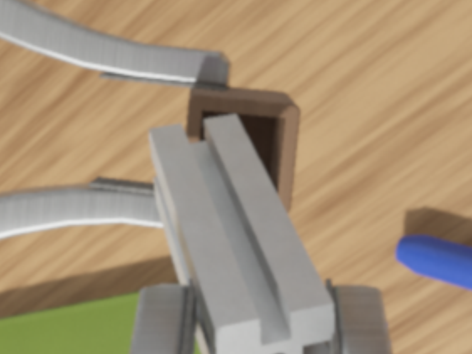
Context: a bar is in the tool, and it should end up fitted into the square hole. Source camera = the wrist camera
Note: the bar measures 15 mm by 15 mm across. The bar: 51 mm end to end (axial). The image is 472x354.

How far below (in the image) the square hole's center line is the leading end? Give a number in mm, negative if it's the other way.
-1.2

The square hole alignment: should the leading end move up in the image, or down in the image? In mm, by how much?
down, 1.2 mm

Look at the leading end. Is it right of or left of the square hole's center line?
left
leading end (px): [195, 159]
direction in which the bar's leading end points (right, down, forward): [-0.24, -0.38, 0.90]

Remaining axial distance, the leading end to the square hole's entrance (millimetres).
Can't tell exactly from nearly end-on: probably 6 to 25 mm. A look from the side would settle it.

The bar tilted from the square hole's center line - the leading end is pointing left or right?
left

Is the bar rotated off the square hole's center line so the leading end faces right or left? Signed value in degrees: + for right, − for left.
-12
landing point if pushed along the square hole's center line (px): [196, 149]
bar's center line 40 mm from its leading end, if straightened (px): [194, 211]

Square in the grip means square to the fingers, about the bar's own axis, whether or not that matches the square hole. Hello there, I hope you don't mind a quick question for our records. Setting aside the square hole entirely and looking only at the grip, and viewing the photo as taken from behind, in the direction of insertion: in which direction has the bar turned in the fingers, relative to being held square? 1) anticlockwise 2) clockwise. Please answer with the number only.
1

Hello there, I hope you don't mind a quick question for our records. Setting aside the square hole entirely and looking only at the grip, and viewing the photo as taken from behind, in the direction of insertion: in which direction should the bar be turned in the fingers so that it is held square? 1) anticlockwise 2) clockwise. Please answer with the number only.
2
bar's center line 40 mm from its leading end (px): [255, 308]

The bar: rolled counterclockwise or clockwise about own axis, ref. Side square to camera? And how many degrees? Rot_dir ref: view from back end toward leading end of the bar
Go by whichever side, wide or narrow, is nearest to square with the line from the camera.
clockwise, 15°
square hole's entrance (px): [239, 155]
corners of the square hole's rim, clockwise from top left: [202, 110], [285, 117], [277, 201], [193, 193]

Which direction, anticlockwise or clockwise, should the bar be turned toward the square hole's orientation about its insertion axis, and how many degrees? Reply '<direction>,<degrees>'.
clockwise,12

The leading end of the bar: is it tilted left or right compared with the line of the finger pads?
left

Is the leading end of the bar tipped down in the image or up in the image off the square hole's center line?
up
